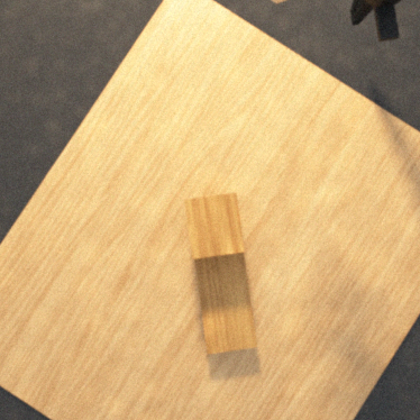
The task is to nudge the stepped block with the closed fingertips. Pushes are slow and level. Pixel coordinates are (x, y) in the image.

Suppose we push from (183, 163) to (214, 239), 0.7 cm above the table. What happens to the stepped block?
It slides along with almost no turn.
